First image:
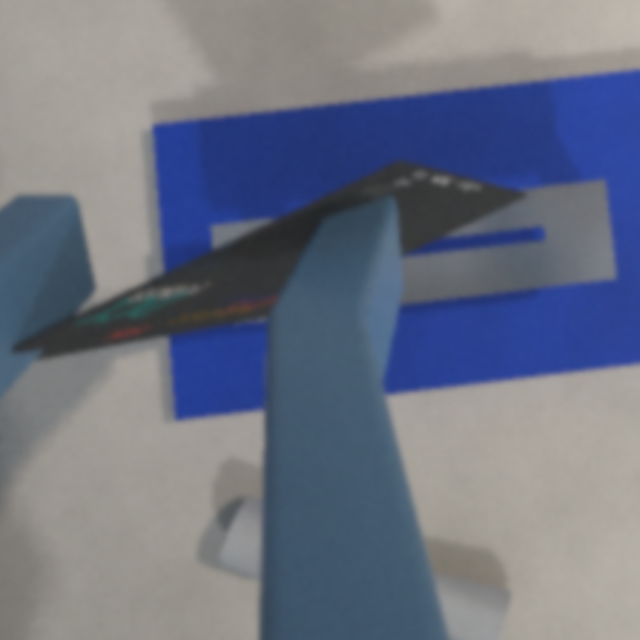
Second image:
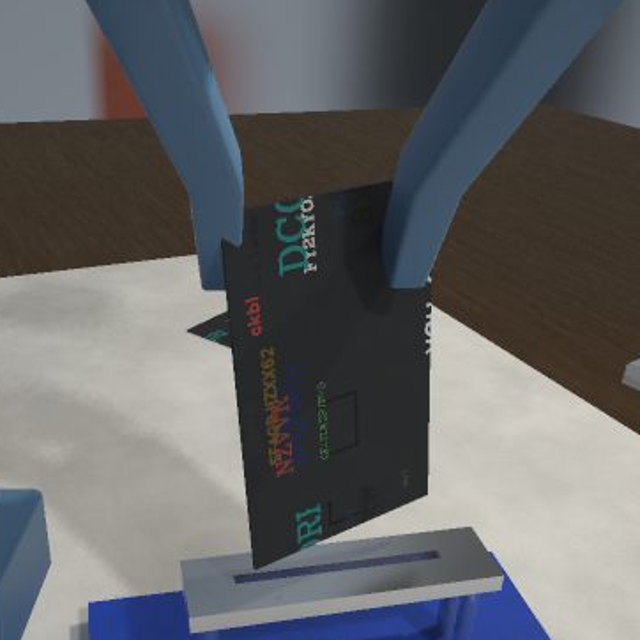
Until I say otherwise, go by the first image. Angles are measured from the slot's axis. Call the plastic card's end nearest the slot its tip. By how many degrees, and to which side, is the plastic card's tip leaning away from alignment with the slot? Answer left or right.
6 degrees, right
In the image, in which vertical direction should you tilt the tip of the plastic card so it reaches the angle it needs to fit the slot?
Up
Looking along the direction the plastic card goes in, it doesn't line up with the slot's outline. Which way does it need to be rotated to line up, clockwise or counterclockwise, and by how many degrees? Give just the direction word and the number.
clockwise 19
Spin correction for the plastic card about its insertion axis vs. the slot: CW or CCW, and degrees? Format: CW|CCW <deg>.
CW 19
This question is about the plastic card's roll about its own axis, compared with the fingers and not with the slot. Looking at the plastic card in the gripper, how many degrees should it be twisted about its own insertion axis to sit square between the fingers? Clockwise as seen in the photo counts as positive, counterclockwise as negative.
25°
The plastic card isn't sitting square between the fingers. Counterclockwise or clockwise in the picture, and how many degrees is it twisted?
Counterclockwise, 25°
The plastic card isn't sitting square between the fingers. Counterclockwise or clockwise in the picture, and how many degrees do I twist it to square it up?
Clockwise, 25°
